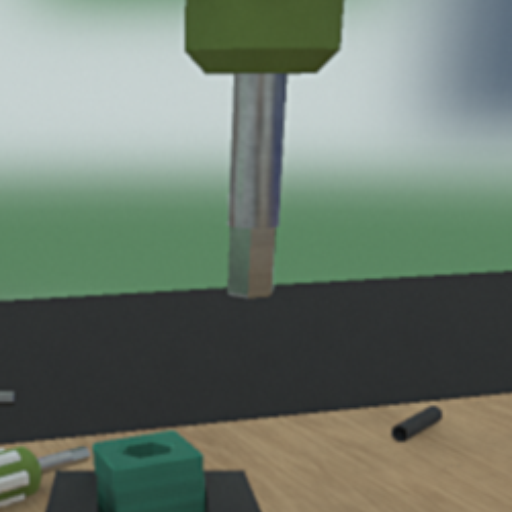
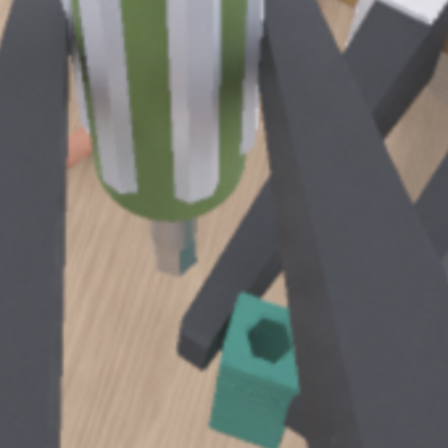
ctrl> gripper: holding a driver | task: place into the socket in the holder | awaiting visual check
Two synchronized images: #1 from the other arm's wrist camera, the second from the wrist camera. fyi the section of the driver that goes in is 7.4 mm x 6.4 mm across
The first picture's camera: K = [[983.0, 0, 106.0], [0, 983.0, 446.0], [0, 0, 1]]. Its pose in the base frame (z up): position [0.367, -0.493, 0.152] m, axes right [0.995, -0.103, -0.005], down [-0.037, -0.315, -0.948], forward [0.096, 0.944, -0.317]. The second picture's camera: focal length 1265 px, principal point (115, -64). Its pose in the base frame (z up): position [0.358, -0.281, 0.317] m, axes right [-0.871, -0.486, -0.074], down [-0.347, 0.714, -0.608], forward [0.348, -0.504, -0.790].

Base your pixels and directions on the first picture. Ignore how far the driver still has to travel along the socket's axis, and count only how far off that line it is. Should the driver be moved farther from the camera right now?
No
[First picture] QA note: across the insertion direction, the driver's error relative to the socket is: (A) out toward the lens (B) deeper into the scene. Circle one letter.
B
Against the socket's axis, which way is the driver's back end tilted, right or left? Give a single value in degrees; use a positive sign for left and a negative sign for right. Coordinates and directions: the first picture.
-4
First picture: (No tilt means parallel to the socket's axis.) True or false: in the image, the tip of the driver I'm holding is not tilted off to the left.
False
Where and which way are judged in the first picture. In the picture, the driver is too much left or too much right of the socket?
Too much right
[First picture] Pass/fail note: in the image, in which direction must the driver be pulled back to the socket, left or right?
Left
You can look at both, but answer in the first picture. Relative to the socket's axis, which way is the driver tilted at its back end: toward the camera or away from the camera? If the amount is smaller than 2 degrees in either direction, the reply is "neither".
neither
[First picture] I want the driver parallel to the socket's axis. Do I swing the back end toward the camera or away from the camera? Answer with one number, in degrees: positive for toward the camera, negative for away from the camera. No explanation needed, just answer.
0
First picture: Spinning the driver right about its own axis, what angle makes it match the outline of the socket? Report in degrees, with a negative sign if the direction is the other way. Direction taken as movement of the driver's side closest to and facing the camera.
-1
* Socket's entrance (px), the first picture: (146, 447)
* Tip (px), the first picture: (250, 293)
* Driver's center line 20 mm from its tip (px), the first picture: (256, 153)
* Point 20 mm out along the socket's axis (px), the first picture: (138, 317)
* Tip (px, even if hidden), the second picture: (174, 257)
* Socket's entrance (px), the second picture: (269, 339)
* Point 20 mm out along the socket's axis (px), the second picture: (280, 295)
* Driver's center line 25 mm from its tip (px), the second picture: (170, 180)
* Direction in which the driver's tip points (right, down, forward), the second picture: [0.06, 0.63, 0.78]
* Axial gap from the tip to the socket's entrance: 21.4 mm
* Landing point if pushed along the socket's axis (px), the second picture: (170, 305)
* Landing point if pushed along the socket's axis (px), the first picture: (253, 430)
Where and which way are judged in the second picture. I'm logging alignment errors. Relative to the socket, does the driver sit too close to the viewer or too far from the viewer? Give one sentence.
It sits too far from the viewer.
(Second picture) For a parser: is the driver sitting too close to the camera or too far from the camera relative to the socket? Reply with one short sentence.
It is too far from the camera.
